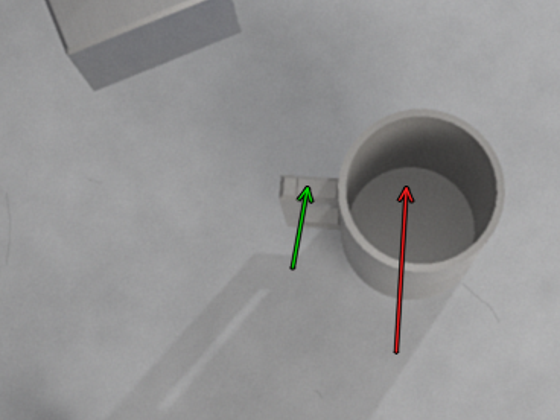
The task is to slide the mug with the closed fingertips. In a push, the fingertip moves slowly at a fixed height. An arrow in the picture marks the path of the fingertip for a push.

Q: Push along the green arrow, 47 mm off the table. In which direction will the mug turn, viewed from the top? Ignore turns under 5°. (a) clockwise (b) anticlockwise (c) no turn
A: a
